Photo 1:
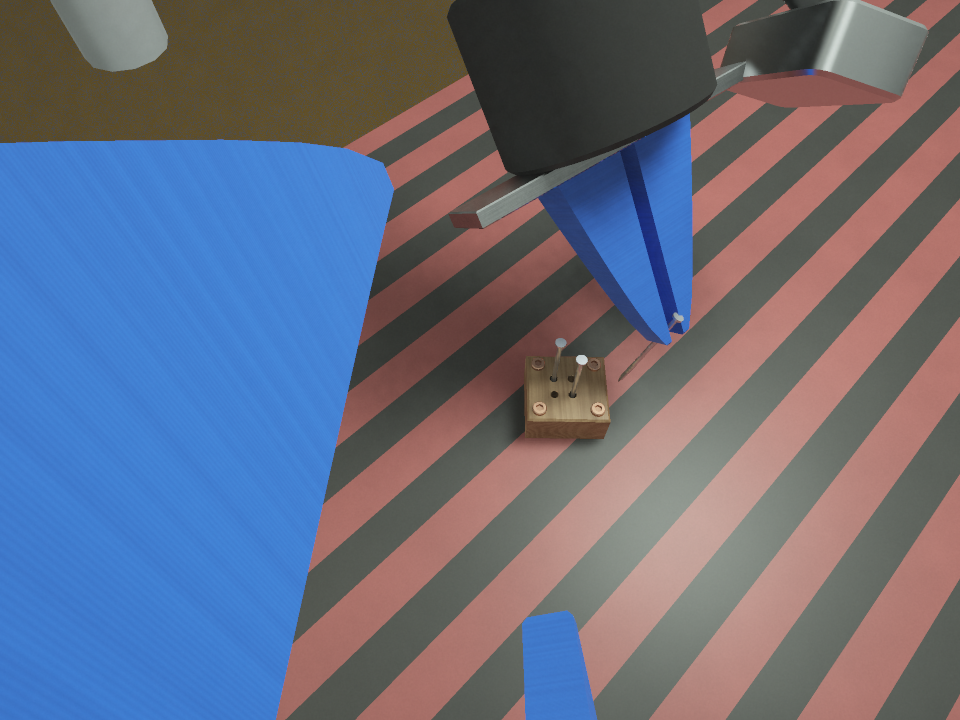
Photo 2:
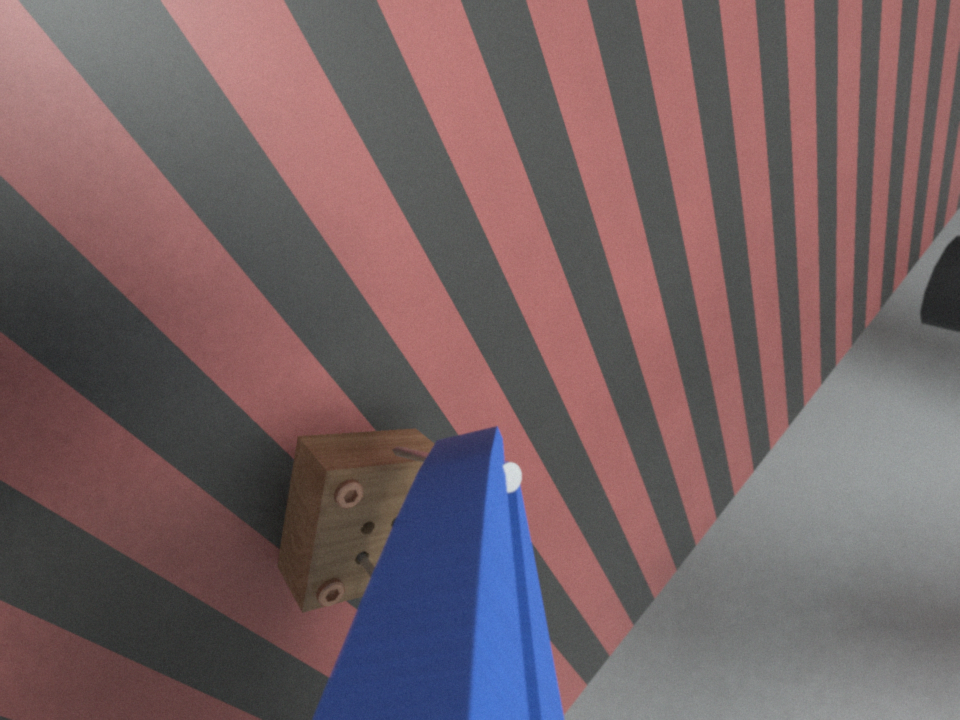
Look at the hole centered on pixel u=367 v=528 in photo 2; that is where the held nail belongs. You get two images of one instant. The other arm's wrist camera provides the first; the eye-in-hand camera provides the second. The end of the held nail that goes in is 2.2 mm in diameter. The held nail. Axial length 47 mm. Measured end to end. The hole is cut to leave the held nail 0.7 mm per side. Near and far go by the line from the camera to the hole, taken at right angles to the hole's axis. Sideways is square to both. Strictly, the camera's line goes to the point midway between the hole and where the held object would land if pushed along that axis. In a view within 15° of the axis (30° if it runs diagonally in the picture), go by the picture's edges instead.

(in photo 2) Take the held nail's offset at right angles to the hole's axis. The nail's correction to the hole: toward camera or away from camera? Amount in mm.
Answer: Away from camera, 13.8 mm.
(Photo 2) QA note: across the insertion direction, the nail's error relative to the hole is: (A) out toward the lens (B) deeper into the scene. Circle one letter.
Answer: A
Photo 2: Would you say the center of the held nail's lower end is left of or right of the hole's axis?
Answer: Right
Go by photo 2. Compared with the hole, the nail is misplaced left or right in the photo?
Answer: Right
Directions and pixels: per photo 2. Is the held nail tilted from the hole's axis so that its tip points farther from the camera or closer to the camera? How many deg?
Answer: Farther, 20°
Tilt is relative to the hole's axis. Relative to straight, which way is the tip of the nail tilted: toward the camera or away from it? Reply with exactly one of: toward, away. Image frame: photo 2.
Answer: away
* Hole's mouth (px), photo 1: [571, 378]
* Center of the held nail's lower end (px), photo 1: [618, 381]
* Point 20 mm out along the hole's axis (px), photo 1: [577, 356]
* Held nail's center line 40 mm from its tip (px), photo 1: [668, 328]
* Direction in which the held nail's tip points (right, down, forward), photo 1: [-0.34, 0.58, 0.74]
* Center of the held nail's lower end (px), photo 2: [392, 449]
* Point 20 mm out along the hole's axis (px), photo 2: [409, 578]
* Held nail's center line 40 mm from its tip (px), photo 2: [484, 471]
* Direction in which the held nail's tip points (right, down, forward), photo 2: [-0.53, 0.05, 0.84]
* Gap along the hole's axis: 1.2 mm
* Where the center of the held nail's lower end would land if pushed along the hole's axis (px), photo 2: [390, 447]
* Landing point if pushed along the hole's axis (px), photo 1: [617, 382]
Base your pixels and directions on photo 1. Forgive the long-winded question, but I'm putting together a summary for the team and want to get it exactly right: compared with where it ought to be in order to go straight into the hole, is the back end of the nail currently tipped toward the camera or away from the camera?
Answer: Away
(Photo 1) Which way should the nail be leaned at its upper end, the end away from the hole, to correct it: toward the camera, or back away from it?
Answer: Toward the camera
